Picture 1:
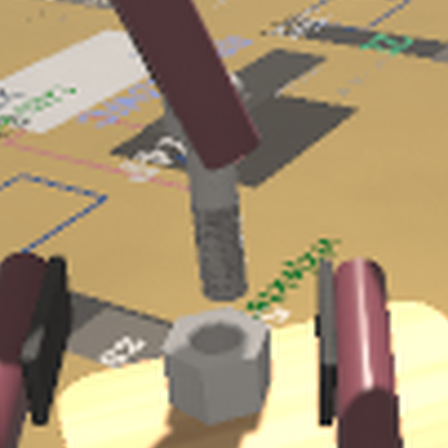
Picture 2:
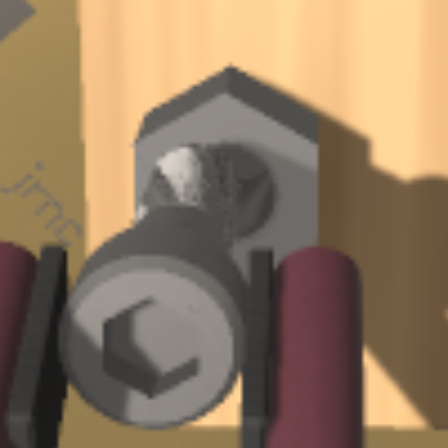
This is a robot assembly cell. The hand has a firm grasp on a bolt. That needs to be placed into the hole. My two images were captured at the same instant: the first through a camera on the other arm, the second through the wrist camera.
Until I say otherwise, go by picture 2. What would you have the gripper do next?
Shift the bolt 3 mm right and 2 mm to the far side. Then slide it straight in.
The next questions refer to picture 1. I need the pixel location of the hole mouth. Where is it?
(216, 336)
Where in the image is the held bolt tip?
(225, 290)
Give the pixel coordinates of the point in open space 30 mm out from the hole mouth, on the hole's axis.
(198, 179)
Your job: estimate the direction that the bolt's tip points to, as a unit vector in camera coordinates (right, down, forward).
[0.05, 0.85, 0.52]
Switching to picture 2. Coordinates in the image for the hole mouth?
(226, 195)
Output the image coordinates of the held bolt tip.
(195, 186)
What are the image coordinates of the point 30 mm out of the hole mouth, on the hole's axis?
(204, 309)
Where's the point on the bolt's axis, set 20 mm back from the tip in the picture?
(174, 262)
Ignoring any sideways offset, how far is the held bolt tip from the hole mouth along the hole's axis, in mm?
7 mm
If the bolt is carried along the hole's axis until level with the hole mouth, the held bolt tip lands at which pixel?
(201, 164)
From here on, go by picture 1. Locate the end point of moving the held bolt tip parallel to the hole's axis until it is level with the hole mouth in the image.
(228, 326)
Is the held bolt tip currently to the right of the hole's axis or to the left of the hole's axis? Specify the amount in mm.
Right, 2 mm
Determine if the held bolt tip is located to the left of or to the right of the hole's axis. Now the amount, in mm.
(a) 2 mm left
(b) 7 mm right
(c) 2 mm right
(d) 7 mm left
c
